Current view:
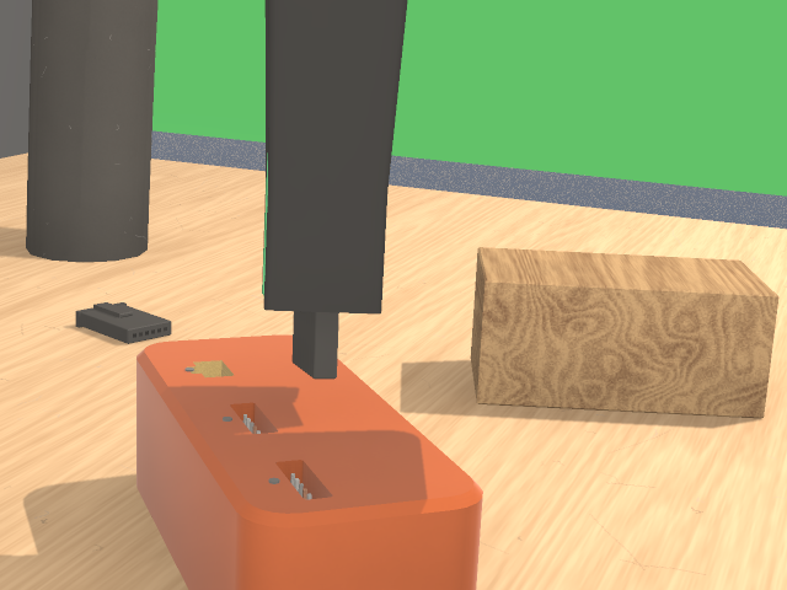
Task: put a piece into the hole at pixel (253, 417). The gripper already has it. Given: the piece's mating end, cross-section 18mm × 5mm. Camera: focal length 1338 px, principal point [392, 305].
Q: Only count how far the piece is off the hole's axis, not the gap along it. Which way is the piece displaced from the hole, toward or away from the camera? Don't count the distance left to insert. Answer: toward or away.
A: away
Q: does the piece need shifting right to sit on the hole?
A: no
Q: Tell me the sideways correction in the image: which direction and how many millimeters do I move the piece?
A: Left, 12 mm
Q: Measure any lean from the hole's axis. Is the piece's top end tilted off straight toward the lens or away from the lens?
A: Away from the lens, 7 degrees.
